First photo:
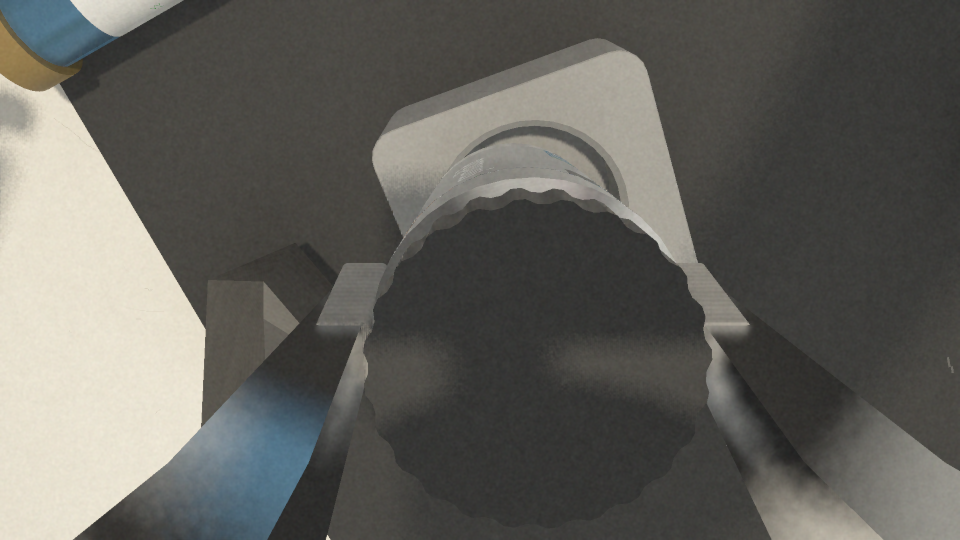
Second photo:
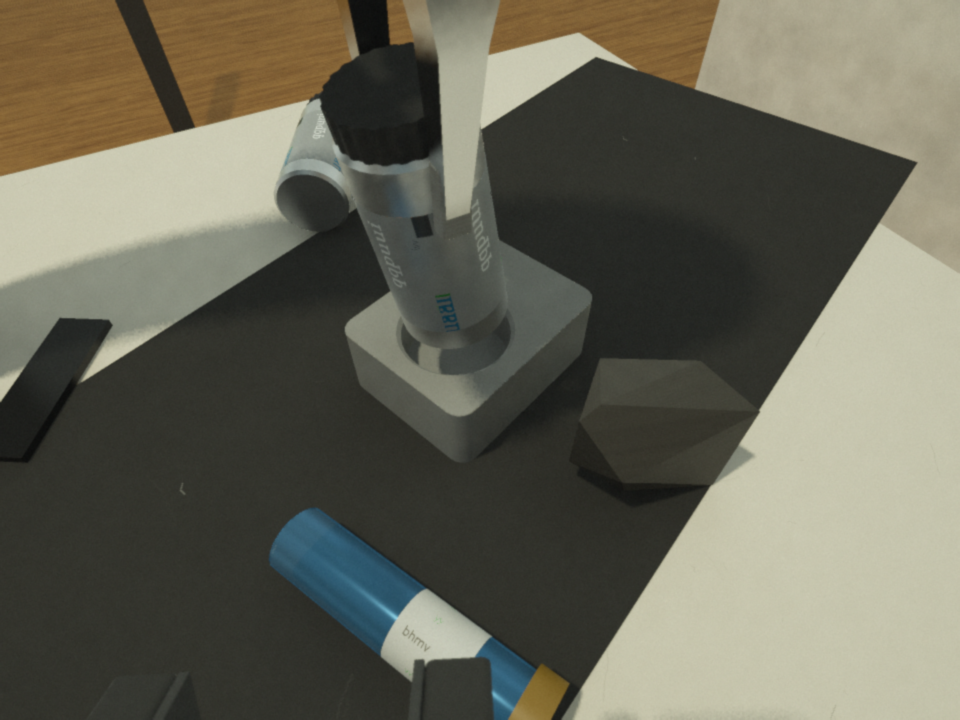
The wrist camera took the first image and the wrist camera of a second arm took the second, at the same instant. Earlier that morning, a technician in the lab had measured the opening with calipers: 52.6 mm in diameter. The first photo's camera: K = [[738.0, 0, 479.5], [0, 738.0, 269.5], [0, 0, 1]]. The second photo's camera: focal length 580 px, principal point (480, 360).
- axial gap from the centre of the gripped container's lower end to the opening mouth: 21.4 mm
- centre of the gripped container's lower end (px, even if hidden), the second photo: (455, 307)
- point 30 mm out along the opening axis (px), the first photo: (540, 252)
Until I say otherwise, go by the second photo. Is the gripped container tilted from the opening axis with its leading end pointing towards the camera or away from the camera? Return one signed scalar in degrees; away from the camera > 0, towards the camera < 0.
5
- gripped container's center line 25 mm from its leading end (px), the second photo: (444, 268)
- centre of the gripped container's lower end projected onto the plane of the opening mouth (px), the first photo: (509, 207)
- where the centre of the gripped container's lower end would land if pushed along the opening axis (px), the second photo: (457, 340)
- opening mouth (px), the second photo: (455, 328)
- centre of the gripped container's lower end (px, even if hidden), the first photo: (512, 231)
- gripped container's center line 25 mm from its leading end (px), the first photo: (515, 250)
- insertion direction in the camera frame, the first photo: [0.00, -0.37, 0.93]
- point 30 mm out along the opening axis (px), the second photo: (453, 282)
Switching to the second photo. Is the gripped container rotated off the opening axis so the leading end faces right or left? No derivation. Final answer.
right
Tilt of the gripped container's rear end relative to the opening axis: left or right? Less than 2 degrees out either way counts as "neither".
left
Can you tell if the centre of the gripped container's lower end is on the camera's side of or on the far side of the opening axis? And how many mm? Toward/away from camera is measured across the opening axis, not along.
7.3 mm to the camera's side
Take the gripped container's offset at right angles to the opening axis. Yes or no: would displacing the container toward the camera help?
No
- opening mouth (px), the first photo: (532, 216)
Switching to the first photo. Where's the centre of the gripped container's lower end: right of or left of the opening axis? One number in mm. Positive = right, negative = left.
-6.2
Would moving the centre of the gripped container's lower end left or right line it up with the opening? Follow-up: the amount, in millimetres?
6.2 mm right
